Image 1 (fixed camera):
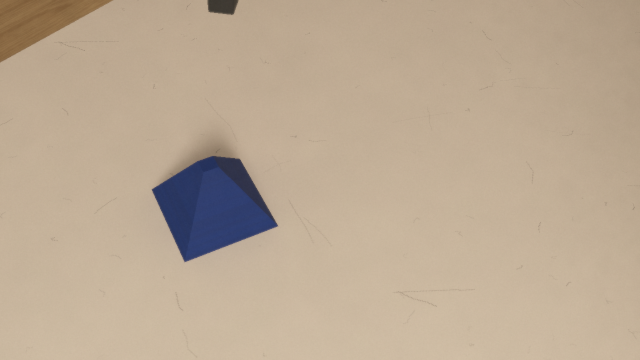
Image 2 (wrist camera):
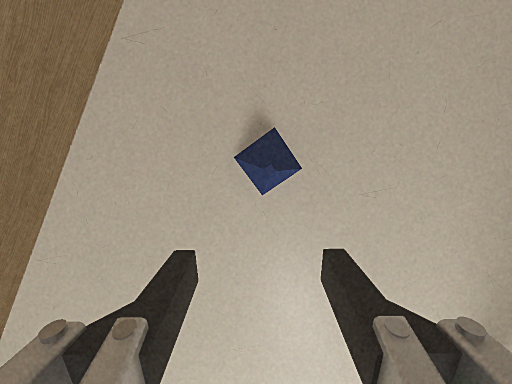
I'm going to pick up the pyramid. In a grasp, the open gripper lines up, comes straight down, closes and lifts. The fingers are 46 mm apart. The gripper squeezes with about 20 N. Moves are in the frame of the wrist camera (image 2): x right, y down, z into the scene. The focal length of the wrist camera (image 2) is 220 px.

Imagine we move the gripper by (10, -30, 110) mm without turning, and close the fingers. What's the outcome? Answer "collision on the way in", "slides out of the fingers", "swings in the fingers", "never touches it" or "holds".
slides out of the fingers

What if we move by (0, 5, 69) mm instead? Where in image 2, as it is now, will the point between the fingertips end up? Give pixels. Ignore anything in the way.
(257, 239)

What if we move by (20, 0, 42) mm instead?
(293, 240)

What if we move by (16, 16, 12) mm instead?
(296, 295)
